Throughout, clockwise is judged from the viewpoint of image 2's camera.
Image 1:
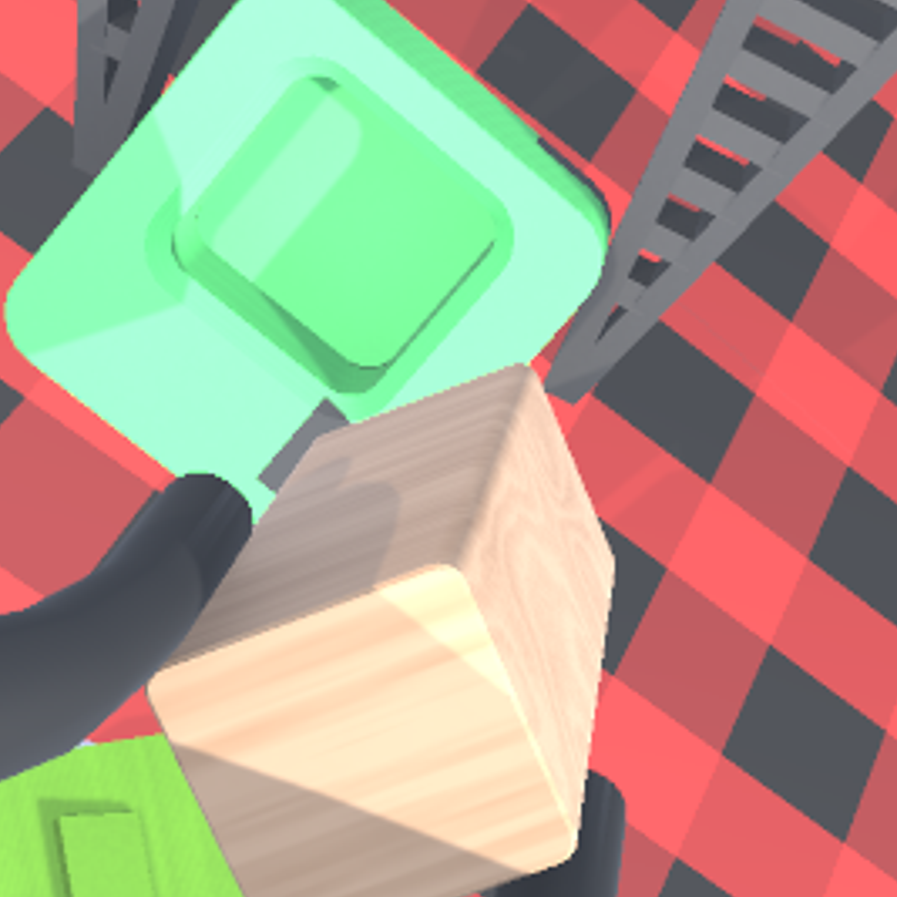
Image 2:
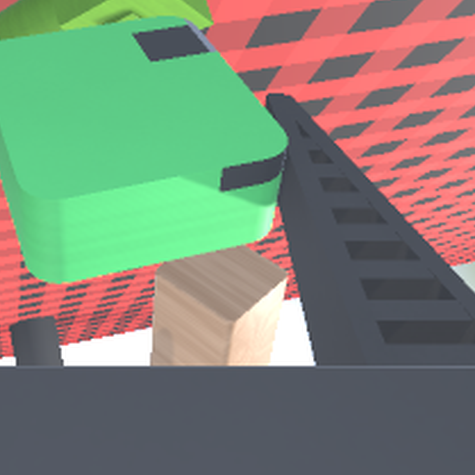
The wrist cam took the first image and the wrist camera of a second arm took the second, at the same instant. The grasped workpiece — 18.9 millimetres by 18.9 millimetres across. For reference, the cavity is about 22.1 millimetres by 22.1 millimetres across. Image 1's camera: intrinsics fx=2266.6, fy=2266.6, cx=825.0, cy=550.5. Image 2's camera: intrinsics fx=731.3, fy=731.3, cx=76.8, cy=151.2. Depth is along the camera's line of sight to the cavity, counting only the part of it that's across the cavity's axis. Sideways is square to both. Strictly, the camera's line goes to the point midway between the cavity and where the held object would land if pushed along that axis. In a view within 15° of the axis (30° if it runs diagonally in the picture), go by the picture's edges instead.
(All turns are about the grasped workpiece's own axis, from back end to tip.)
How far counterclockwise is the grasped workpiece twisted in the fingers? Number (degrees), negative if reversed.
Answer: 28.0

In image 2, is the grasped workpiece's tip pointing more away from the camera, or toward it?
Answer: Toward
